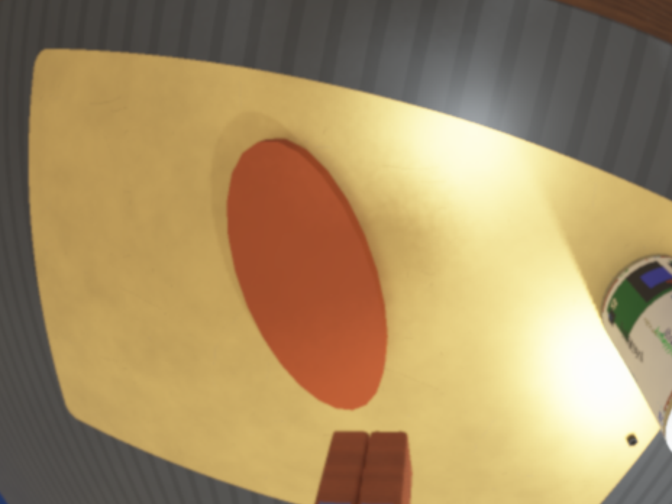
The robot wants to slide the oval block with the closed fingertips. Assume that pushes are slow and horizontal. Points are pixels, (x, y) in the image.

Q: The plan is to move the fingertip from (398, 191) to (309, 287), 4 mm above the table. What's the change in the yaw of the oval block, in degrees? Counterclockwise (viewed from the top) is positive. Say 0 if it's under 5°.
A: 0
